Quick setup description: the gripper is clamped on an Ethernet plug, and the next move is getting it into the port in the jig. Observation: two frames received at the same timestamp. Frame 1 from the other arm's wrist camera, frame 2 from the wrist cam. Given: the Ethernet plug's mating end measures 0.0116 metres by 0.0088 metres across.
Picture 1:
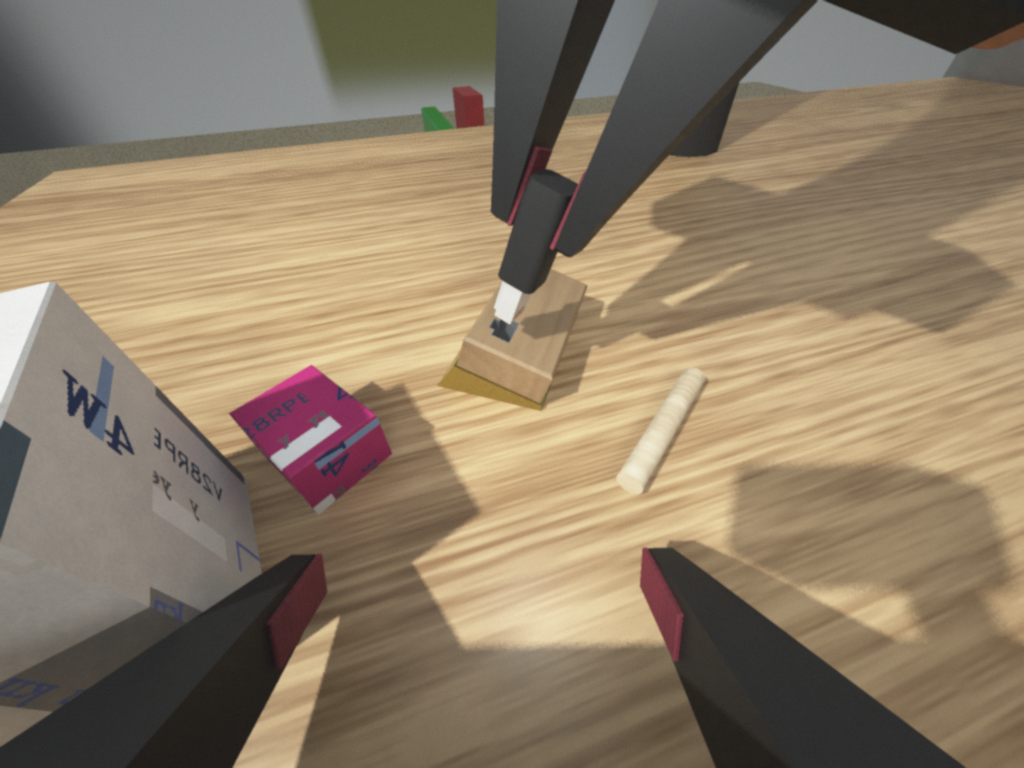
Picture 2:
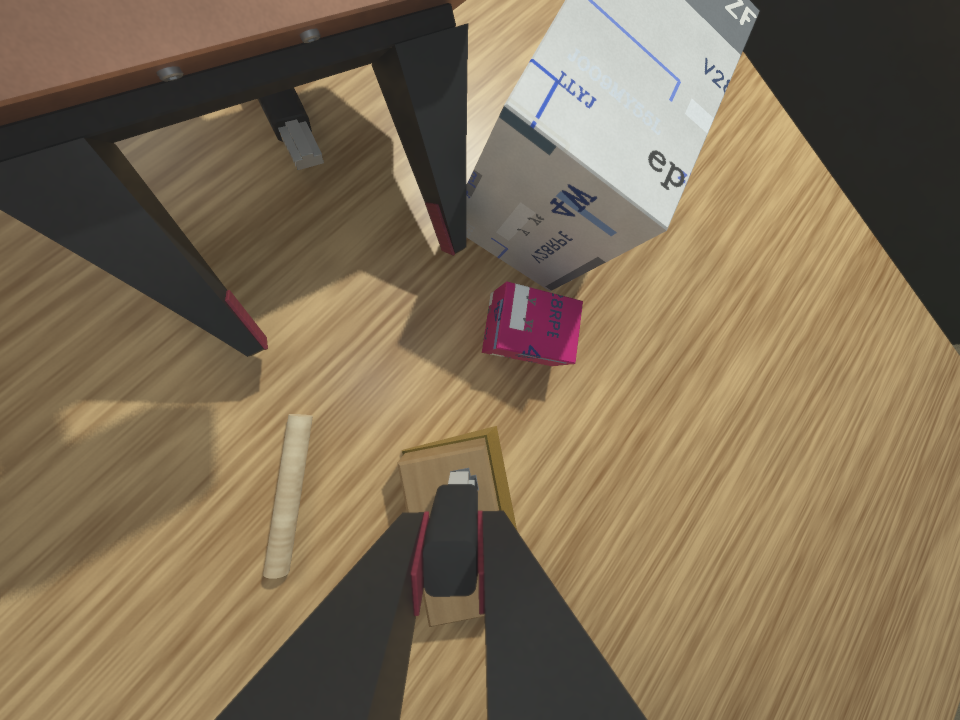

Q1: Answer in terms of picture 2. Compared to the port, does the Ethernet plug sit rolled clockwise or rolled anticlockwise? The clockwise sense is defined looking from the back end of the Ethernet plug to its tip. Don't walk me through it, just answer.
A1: Clockwise
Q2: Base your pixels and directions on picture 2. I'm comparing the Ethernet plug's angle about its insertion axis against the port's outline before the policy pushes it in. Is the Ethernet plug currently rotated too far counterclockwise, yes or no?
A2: No.
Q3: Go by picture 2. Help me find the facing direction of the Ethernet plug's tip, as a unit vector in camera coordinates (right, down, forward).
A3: [-0.01, -0.06, 1.00]
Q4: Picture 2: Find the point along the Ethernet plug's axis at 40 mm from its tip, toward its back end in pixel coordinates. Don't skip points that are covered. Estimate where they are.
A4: (452, 550)
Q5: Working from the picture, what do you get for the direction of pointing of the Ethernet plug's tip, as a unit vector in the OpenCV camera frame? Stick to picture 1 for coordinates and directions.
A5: [-0.28, 0.64, 0.71]
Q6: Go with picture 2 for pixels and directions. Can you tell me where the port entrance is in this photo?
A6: (462, 485)
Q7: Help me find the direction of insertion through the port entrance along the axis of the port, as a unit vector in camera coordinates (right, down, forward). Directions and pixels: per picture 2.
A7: [0.00, 0.01, 1.00]
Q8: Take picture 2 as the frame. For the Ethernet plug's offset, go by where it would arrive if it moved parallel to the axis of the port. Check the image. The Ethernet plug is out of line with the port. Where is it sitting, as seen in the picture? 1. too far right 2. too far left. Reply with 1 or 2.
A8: 2
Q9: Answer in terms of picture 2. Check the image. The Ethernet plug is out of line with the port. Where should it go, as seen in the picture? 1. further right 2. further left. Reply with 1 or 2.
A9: 1
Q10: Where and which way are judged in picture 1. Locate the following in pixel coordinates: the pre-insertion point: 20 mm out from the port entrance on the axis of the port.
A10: (519, 289)
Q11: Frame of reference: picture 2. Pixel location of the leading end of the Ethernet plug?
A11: (459, 486)
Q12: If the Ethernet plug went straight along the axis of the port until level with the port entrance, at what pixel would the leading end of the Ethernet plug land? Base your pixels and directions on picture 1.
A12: (502, 334)
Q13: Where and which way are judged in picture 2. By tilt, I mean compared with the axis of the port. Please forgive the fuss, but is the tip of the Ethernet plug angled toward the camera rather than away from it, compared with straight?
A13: Yes
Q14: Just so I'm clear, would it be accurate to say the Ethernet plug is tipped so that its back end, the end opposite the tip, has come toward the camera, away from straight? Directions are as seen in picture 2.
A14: No
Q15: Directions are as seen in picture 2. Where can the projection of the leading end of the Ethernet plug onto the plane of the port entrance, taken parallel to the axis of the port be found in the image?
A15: (461, 477)
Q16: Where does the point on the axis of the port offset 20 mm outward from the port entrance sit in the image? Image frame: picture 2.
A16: (459, 505)
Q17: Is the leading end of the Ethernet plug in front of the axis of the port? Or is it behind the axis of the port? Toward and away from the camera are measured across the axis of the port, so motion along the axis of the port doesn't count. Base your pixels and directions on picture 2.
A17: In front
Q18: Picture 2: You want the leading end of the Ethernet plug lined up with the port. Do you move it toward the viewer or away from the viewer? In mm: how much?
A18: Away, 3.1 mm
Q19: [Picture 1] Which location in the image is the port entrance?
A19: (505, 329)
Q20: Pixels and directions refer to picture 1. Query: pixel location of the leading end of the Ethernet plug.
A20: (509, 313)
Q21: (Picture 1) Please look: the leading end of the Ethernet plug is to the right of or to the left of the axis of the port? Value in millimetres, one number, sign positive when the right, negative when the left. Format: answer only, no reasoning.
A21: -0.5
